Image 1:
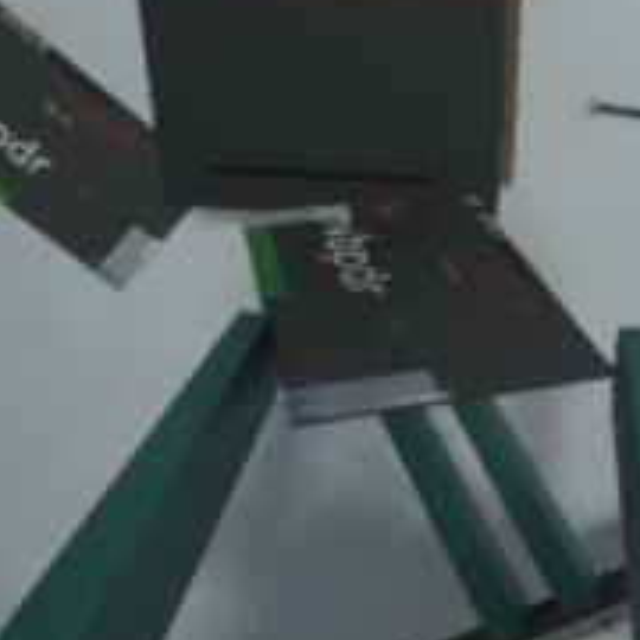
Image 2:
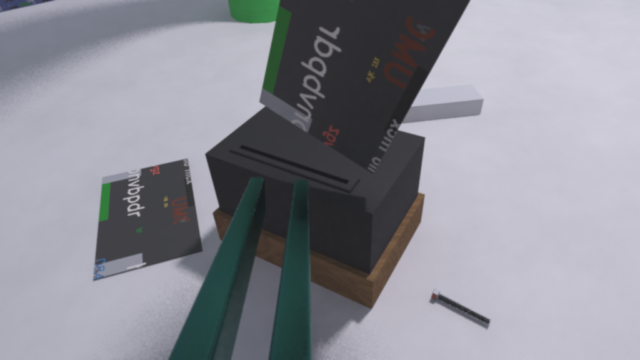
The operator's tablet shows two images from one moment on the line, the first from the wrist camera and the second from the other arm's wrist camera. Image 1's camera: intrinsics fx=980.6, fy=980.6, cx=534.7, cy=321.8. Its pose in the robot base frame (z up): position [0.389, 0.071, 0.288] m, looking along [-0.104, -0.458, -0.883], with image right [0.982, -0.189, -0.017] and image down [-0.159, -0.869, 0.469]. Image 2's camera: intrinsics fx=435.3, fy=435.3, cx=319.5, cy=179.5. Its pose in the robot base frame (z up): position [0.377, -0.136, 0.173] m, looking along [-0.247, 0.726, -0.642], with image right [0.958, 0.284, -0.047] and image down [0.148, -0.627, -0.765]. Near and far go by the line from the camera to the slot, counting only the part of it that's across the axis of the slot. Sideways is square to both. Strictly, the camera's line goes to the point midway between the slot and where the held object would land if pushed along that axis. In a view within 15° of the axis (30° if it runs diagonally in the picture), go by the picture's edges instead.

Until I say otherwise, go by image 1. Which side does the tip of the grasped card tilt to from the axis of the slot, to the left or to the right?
Left
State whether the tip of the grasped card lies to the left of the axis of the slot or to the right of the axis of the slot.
Right
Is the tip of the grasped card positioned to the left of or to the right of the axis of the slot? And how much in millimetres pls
Right, 12 mm
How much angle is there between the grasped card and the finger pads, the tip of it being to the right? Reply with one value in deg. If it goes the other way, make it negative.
-20.5
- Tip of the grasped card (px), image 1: (361, 204)
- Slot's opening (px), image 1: (319, 175)
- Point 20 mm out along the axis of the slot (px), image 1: (301, 204)
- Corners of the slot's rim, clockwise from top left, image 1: (206, 163), (432, 176), (432, 186), (207, 173)
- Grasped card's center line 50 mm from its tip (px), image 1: (410, 300)
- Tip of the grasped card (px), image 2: (315, 136)
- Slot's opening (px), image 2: (291, 163)
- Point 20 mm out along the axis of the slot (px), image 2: (286, 124)
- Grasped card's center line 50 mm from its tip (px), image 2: (355, 25)
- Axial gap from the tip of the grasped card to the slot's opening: 18 mm
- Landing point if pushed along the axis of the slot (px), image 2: (317, 172)
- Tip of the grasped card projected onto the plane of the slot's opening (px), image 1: (373, 178)
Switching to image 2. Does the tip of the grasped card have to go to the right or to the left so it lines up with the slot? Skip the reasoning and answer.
Left
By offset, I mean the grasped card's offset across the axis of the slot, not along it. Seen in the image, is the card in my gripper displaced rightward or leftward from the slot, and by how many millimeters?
Rightward, 11 mm
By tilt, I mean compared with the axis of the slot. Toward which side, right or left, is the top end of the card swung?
right
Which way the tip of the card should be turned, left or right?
It should be turned to the right.
